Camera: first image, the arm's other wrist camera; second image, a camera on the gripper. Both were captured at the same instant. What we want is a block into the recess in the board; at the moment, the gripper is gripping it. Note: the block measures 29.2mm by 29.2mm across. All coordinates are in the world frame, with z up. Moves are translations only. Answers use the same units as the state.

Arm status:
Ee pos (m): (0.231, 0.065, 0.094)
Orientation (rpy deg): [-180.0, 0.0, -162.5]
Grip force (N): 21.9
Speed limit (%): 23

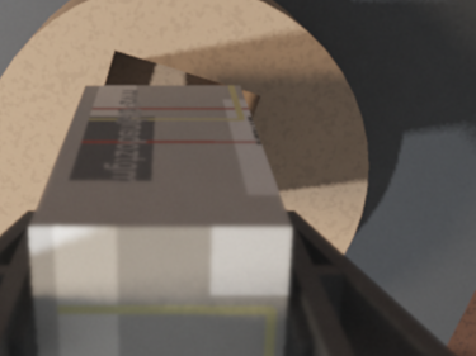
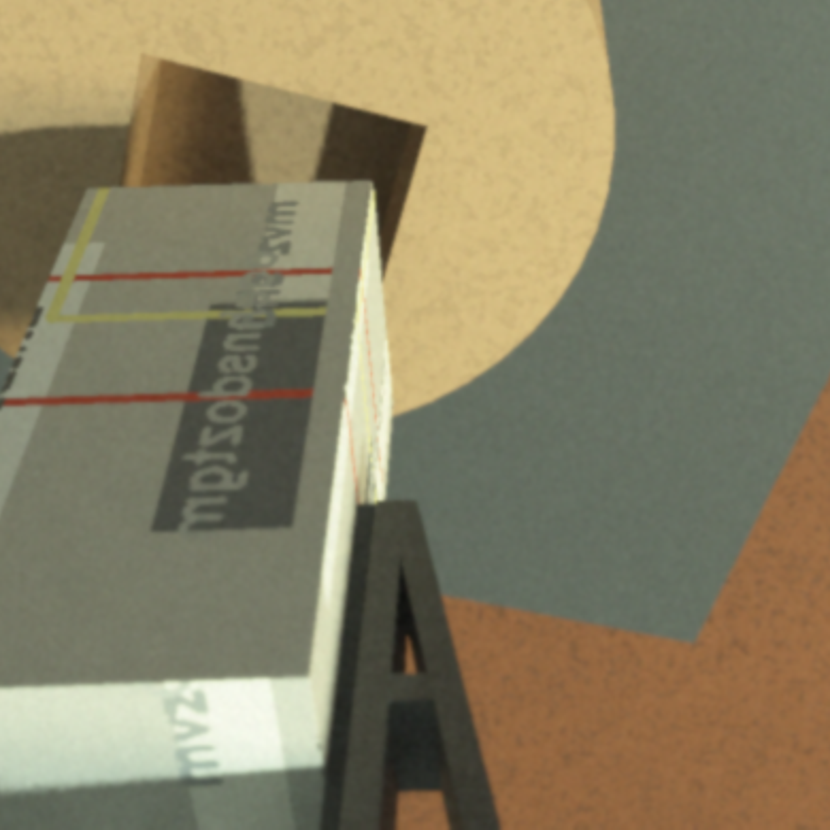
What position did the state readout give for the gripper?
(0.231, 0.065, 0.094)
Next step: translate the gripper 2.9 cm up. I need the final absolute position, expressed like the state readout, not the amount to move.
(0.231, 0.065, 0.123)
